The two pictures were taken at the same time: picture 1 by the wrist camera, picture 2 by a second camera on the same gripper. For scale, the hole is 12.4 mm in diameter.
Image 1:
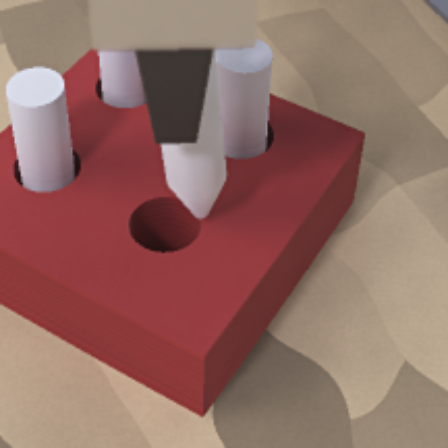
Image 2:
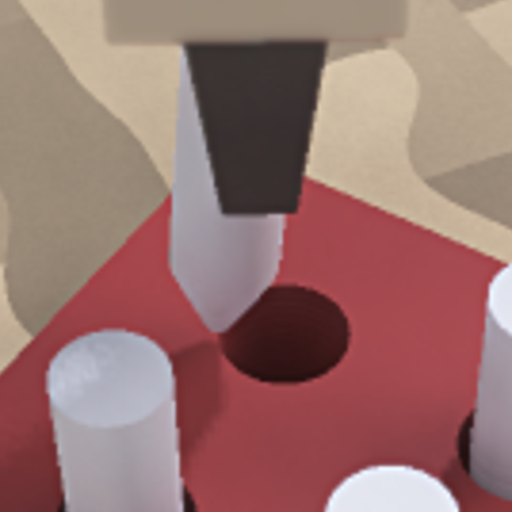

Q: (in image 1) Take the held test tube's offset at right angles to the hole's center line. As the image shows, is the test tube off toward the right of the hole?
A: Yes
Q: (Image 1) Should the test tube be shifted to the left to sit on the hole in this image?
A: Yes
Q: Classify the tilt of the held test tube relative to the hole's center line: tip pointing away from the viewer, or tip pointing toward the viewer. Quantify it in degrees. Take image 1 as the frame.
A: toward, 2.6°
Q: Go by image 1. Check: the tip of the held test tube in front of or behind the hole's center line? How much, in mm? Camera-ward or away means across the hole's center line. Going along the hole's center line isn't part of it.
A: behind, 0.4 mm
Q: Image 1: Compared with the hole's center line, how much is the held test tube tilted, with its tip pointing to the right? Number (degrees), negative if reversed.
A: +5.1
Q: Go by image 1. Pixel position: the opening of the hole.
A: (165, 224)
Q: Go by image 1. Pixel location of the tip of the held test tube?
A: (201, 213)
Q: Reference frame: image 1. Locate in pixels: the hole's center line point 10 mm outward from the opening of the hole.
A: (163, 184)
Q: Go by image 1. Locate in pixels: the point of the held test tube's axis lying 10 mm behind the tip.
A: (195, 170)
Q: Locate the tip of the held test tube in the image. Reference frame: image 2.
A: (218, 322)
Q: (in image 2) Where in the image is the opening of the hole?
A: (284, 333)
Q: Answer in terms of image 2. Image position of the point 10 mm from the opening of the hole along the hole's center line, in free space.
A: (283, 259)
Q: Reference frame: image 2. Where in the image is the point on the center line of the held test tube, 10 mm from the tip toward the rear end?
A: (224, 250)
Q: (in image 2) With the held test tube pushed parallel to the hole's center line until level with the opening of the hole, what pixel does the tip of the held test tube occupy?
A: (218, 337)
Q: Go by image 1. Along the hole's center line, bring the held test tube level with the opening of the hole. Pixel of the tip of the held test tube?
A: (201, 221)
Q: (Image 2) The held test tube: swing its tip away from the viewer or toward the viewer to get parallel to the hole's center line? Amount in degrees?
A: toward, 2.7°
